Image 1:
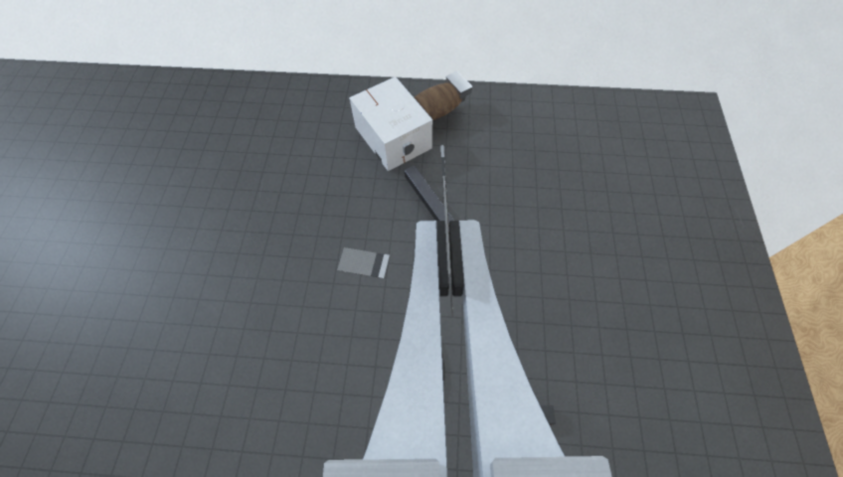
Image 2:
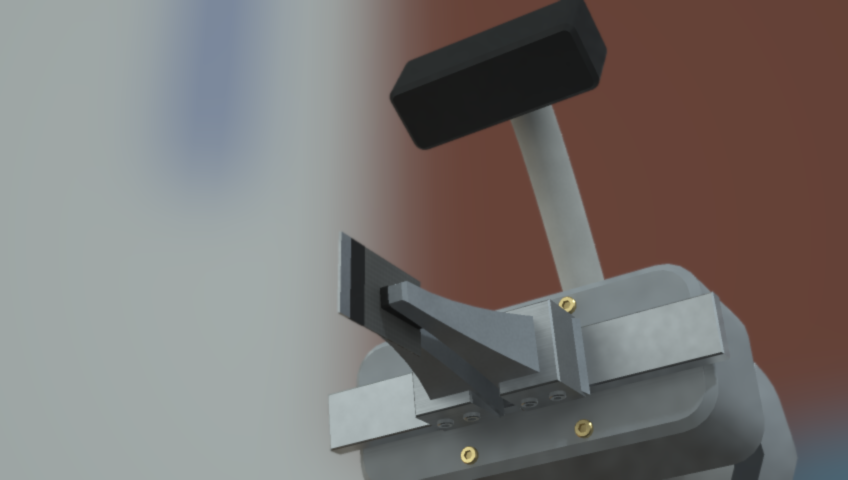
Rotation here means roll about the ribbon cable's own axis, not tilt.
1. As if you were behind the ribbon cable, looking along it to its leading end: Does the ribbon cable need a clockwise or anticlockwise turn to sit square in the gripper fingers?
Clockwise
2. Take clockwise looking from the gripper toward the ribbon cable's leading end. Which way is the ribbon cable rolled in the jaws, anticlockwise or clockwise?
Anticlockwise
